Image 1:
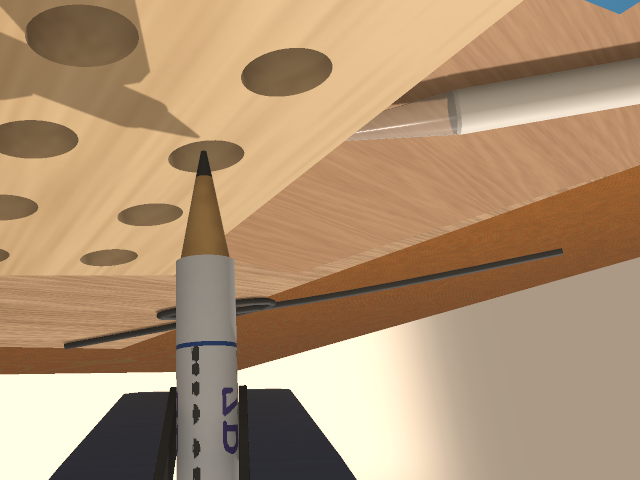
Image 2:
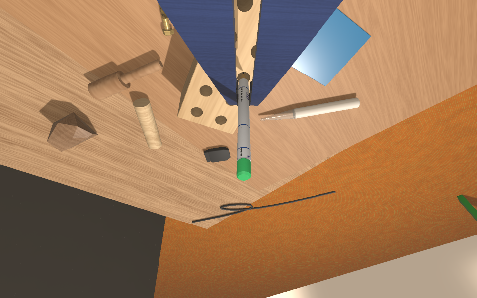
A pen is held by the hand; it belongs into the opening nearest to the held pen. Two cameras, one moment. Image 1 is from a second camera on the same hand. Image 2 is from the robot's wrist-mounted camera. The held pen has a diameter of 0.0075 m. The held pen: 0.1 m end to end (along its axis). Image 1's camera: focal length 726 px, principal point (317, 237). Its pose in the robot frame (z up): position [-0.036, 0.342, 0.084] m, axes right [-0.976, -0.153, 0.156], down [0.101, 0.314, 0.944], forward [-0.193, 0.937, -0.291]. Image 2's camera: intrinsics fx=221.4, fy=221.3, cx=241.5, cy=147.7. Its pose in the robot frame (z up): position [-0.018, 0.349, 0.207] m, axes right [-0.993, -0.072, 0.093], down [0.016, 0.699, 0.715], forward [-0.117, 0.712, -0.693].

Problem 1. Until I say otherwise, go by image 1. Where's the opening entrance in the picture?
(206, 157)

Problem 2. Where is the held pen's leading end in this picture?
(203, 151)

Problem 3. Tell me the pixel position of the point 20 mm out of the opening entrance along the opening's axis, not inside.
(222, 291)

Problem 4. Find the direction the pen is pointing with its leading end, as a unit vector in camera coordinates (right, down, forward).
[-0.06, -0.96, 0.27]

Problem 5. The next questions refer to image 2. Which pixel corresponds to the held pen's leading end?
(243, 72)

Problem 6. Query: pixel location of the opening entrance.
(243, 78)

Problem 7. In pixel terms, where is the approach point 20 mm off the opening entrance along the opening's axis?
(246, 91)

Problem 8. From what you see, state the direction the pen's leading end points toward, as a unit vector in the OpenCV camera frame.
[0.00, -0.74, 0.67]

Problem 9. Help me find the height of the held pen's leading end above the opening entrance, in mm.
2

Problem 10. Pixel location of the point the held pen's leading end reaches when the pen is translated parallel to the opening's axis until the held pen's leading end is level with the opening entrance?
(243, 71)

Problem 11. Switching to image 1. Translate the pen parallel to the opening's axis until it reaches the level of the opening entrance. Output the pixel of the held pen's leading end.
(202, 139)

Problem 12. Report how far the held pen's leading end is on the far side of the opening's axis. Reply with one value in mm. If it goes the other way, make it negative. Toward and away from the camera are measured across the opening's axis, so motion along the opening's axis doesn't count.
-6

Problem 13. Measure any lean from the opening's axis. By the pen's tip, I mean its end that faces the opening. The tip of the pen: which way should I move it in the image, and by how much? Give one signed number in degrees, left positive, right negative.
6°

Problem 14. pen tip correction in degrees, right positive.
-6

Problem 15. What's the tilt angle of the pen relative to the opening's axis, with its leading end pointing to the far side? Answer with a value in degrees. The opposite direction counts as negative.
-2

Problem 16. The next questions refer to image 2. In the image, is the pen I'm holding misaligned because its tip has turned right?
Yes

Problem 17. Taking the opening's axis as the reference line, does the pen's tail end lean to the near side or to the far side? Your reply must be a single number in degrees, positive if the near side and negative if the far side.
-1
